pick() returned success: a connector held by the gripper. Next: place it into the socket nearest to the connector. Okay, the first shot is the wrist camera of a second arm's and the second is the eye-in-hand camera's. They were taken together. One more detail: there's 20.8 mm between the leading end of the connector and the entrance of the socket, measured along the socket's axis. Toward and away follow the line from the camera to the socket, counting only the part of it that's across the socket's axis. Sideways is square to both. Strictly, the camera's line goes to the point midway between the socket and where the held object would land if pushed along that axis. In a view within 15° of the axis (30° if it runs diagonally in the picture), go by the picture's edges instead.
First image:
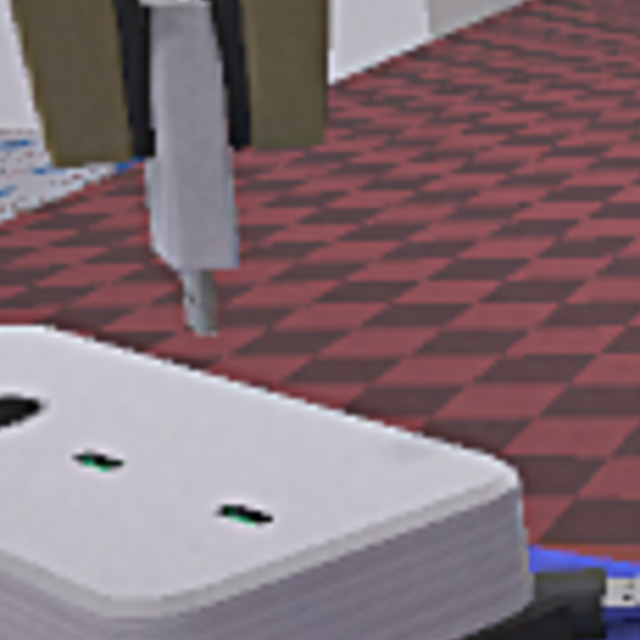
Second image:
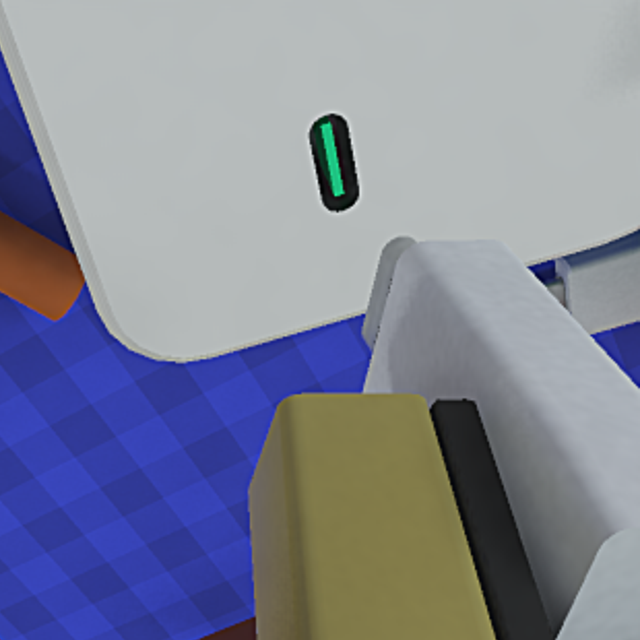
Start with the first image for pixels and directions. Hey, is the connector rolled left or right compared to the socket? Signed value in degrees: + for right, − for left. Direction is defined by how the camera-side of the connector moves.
-21
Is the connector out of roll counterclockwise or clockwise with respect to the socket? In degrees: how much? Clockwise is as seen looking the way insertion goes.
clockwise, 21 degrees
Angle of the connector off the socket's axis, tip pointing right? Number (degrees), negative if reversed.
-4
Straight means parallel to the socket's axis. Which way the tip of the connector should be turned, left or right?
It should be turned to the right.
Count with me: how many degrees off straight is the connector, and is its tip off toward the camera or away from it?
2 degrees, toward the camera.
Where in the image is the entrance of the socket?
(243, 514)
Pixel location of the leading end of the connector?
(203, 327)
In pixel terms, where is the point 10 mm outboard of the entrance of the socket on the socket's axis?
(227, 426)
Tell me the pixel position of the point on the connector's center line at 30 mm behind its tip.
(172, 25)
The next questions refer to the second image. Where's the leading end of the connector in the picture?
(388, 290)
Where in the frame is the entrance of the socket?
(334, 164)
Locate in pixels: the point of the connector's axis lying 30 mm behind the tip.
(596, 593)
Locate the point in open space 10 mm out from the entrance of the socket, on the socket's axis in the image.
(361, 219)
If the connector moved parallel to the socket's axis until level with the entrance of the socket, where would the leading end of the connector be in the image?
(327, 162)
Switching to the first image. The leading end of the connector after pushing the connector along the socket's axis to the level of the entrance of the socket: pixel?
(237, 515)
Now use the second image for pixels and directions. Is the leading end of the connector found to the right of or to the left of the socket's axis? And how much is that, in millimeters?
0 mm
